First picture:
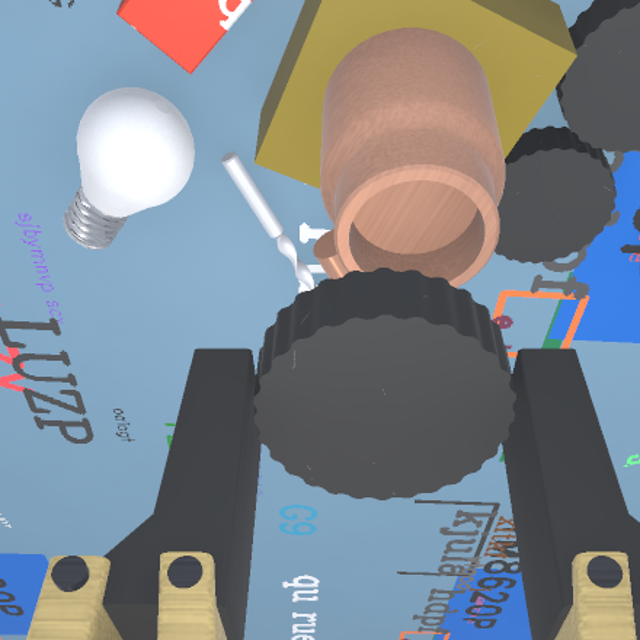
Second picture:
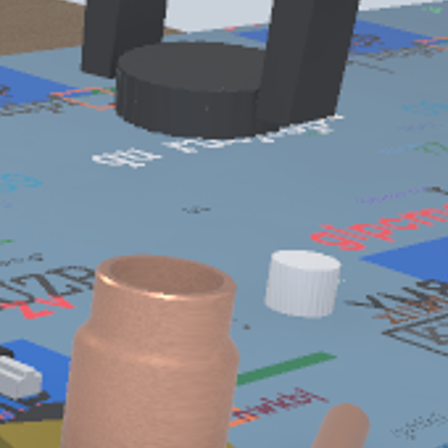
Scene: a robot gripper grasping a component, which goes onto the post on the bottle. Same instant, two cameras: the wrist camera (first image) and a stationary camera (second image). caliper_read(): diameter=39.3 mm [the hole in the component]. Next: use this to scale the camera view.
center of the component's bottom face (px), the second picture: (202, 112)
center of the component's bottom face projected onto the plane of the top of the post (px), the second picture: (177, 289)

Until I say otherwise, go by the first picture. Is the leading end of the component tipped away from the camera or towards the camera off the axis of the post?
away

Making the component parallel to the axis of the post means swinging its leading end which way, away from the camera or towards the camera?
towards
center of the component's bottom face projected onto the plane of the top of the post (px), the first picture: (376, 210)
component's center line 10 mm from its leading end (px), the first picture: (383, 409)
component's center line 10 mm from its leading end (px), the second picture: (205, 74)
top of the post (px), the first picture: (416, 238)

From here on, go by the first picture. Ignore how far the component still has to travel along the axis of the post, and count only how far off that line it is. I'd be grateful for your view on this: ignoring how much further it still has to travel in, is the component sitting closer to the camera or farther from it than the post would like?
closer

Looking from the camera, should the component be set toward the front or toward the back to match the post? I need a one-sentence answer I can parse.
It should be set toward the back.
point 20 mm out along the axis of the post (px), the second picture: (176, 202)
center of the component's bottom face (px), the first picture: (382, 370)
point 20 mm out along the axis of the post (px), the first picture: (421, 299)
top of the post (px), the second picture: (166, 275)

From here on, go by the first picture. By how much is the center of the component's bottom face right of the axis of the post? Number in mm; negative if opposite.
-8

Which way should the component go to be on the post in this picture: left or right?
right

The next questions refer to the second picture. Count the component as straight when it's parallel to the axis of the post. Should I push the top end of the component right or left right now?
Right

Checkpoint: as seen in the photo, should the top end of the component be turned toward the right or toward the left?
right
